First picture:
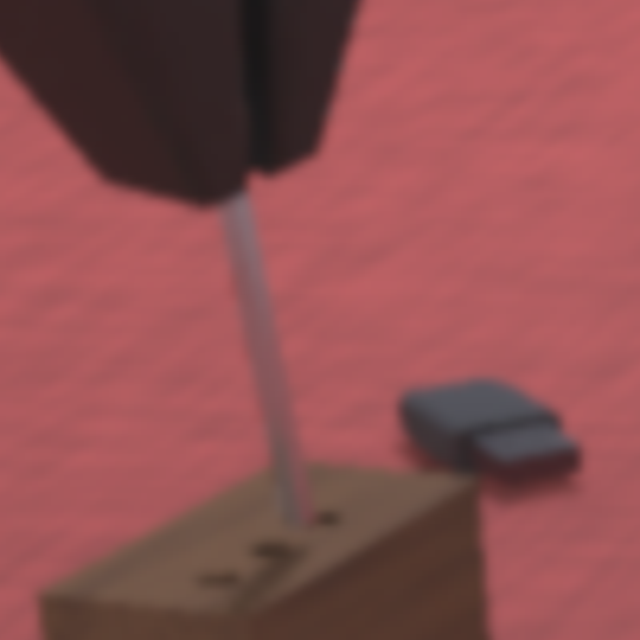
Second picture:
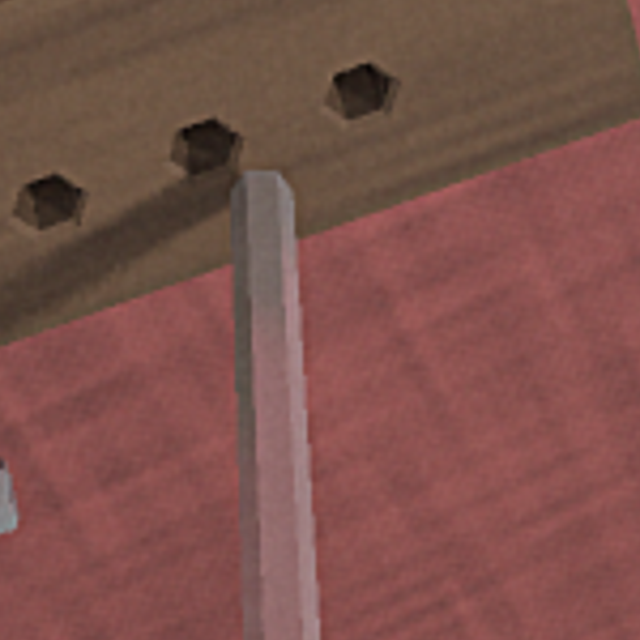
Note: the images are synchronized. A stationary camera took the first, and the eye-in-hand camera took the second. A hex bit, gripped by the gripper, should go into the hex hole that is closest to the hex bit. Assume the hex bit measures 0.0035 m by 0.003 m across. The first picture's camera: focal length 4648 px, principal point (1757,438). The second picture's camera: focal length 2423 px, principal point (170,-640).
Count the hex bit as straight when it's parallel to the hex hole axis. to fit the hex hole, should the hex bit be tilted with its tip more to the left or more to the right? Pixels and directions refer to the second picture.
left

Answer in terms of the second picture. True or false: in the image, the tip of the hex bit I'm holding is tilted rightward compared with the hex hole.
True

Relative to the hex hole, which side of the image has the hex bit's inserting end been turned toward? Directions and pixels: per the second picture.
Right

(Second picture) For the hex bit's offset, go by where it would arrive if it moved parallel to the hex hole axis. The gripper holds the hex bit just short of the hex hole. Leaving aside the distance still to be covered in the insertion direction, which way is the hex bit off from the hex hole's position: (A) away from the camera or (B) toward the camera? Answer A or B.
A

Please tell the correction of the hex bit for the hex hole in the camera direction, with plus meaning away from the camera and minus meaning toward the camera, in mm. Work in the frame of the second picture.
-1.8 mm

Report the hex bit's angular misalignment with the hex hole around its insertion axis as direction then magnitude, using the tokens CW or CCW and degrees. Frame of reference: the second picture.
CW 16

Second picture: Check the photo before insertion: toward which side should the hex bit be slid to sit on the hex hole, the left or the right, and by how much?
The left, 2.4 mm
